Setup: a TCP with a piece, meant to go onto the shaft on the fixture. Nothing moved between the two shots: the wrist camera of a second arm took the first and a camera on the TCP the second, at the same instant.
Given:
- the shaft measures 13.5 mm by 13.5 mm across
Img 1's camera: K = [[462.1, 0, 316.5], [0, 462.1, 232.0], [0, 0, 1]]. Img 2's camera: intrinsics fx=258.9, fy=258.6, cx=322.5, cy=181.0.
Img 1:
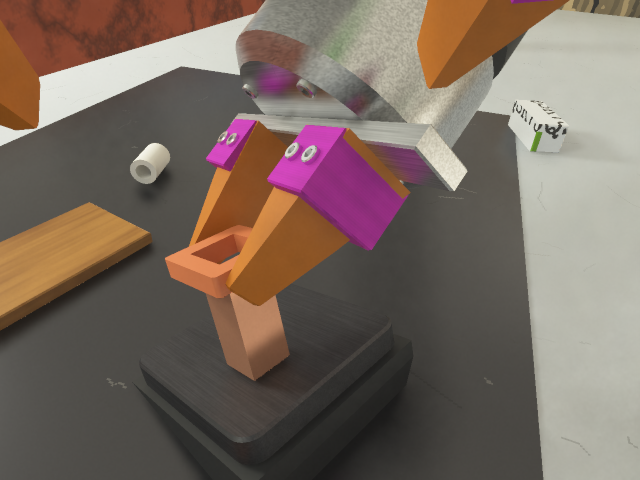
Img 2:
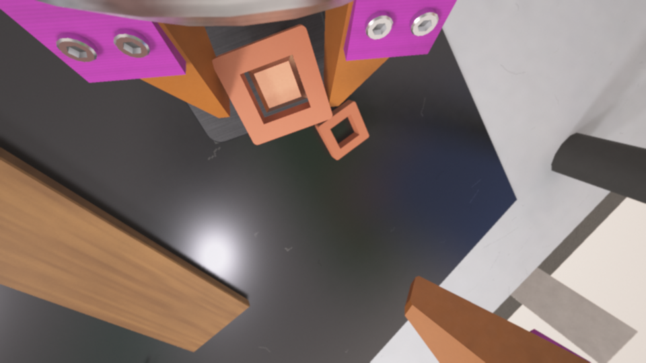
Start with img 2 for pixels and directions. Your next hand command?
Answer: It's lined up and straight, so guide it straight on.
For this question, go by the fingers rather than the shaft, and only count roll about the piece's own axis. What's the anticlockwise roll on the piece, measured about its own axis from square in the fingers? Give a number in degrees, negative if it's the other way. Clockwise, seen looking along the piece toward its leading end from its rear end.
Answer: +14
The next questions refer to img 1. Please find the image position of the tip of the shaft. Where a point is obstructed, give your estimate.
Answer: x=233, y=268
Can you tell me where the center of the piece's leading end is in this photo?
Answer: x=232, y=267
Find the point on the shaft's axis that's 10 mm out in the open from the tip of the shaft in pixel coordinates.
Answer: x=224, y=234
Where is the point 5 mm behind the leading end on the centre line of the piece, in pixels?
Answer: x=227, y=250
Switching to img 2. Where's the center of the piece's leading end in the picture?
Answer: x=277, y=86
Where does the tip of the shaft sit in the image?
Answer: x=278, y=85
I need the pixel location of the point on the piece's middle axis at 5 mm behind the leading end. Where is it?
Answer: x=277, y=90
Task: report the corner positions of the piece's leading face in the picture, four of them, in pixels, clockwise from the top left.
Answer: x=214, y=56, x=302, y=22, x=330, y=111, x=256, y=137
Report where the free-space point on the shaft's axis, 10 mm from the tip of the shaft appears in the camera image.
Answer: x=278, y=95
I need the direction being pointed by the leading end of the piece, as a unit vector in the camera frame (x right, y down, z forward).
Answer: [-0.14, -0.56, 0.82]
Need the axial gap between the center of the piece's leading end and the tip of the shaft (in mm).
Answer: 0.2
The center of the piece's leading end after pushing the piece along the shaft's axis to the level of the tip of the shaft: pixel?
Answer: x=277, y=86
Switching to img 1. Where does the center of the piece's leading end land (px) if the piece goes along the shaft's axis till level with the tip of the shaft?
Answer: x=232, y=267
